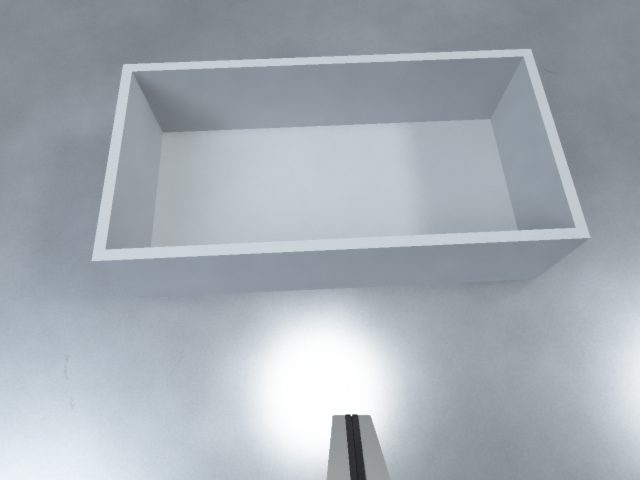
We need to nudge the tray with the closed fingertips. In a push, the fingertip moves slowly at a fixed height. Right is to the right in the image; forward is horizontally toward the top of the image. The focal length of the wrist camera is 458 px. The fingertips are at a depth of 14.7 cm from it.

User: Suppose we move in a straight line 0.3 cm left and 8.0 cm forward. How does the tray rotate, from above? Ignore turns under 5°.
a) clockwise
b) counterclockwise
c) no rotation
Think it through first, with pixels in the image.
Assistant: The push goes from (351, 420) to (338, 200).
In the image, it goes mostly up.
The center of mass is at (333, 181). Projected to the push's height, it's at (334, 165).
The push's line passes through the center of mass.
Pushing up, through the center of mass, slides it with almost no turn.
Answer: c
